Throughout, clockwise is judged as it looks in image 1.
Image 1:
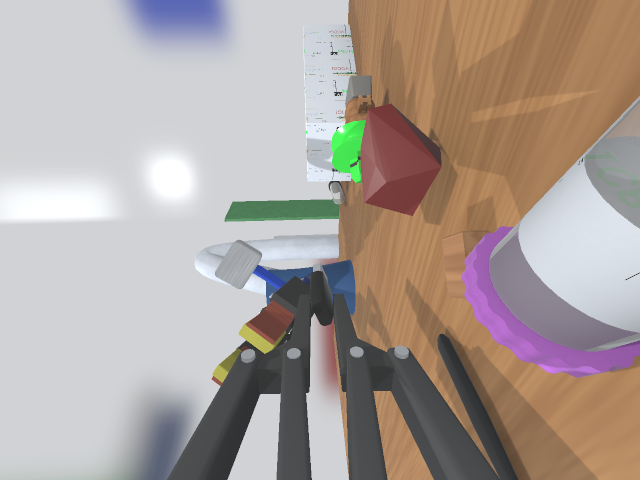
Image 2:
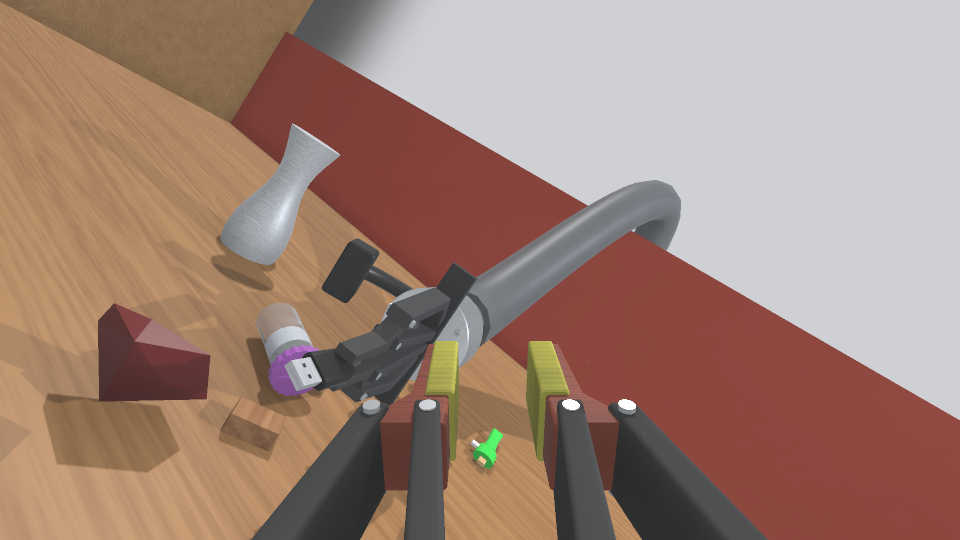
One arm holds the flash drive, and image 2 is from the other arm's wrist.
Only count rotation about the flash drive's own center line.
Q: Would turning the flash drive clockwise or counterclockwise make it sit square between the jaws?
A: Clockwise
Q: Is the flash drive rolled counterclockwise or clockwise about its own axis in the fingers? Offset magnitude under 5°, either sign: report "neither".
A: Counterclockwise
